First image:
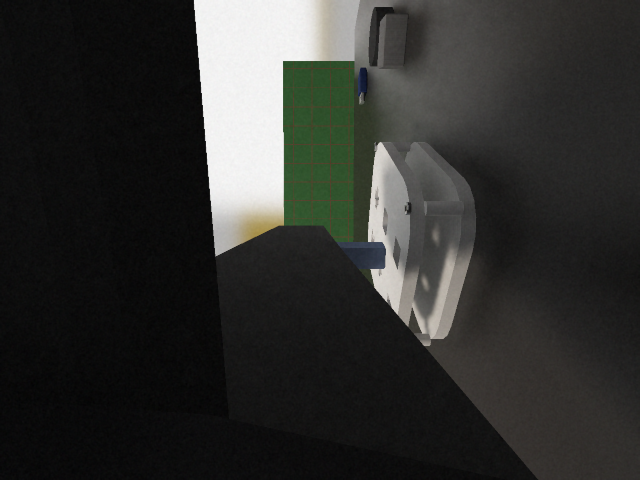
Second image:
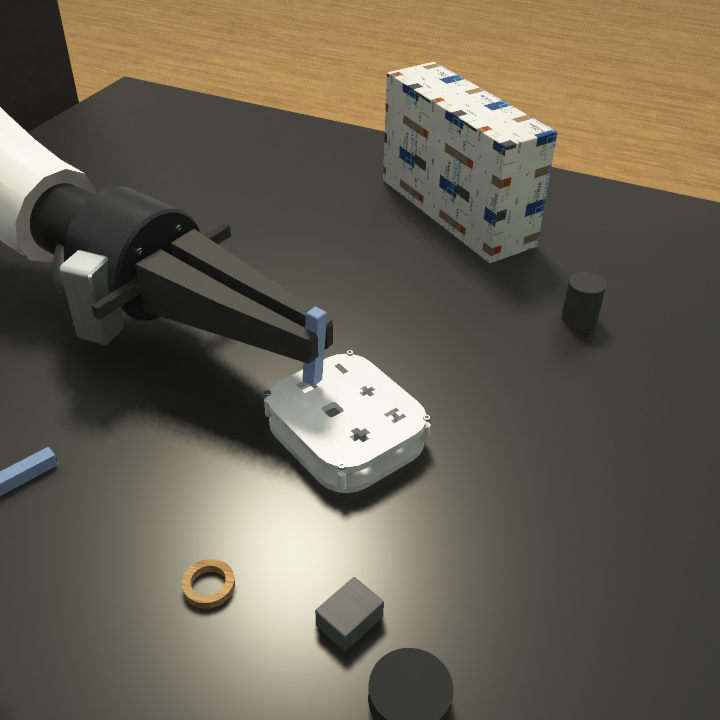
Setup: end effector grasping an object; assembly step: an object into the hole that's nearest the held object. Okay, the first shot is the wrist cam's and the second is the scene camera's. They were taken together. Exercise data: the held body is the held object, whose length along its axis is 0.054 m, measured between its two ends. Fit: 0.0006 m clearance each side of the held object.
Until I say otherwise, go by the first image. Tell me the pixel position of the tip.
[384, 255]
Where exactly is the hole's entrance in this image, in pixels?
[396, 252]
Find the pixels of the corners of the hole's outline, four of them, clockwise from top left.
[395, 235], [400, 249], [397, 270], [392, 256]
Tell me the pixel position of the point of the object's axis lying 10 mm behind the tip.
[359, 255]
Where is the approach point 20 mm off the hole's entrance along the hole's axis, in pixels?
[345, 252]
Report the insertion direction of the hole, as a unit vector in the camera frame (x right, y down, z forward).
[1.00, 0.00, 0.00]
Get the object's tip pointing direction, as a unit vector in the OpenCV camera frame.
[1.00, 0.00, -0.07]
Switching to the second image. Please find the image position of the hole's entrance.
[307, 385]
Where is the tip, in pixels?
[312, 380]
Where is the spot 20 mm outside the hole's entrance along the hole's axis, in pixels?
[306, 360]
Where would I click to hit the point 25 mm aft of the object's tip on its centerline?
[314, 350]
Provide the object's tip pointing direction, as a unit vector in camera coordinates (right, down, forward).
[-0.08, 0.74, 0.67]
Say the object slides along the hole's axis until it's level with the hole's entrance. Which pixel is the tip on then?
[312, 385]
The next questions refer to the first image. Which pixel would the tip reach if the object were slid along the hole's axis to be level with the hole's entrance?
[394, 255]
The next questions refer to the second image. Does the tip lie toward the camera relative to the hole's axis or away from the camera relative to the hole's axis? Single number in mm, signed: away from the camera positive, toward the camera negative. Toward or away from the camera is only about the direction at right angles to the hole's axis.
-0.4
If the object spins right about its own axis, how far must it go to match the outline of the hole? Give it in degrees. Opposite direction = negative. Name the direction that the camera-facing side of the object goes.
-16
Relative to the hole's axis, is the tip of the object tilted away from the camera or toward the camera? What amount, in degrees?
2° away
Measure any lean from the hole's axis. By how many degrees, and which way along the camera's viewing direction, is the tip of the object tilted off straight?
2° away from the camera
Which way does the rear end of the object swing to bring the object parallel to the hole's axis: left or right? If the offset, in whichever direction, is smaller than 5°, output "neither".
neither
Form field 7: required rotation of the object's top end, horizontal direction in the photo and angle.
Left, 4°
